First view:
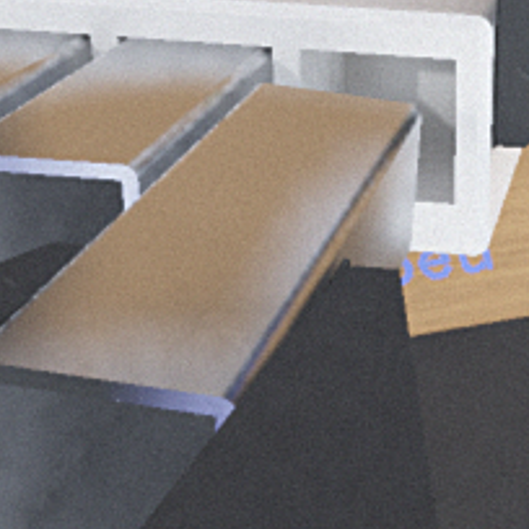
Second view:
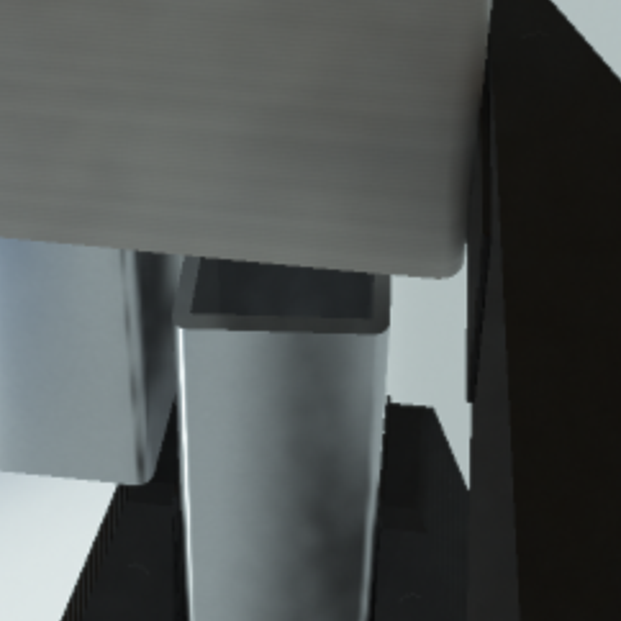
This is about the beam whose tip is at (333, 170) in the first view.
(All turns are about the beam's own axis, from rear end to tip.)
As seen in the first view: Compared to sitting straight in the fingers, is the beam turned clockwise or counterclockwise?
Clockwise
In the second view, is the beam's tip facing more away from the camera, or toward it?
Toward
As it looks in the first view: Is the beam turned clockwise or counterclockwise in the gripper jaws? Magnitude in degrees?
Clockwise, 4 degrees
